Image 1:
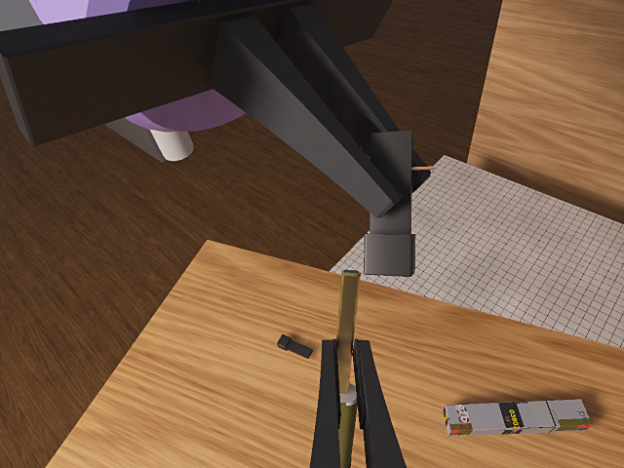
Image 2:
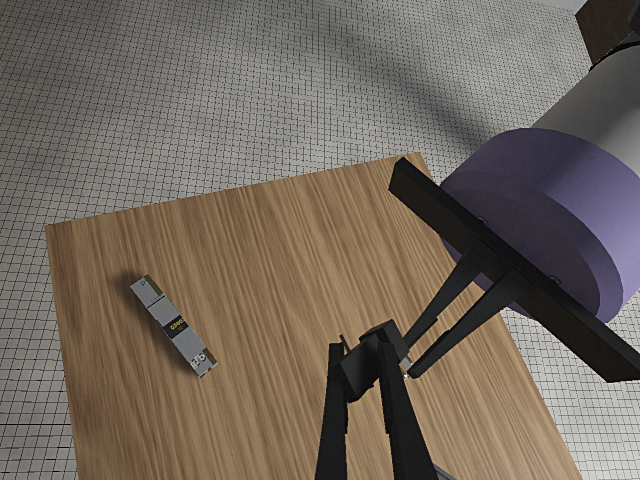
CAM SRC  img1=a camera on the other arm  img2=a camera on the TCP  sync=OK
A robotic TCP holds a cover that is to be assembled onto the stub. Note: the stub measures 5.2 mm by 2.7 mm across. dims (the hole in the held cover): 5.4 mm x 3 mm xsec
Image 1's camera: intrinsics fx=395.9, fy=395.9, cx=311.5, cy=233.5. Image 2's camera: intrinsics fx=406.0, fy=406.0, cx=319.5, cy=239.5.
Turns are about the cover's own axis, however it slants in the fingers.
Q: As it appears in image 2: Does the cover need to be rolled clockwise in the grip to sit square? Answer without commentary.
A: yes
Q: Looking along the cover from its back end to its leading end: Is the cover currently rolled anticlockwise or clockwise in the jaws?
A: anticlockwise
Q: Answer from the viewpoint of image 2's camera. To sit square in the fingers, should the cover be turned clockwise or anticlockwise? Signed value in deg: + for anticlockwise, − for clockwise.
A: -30
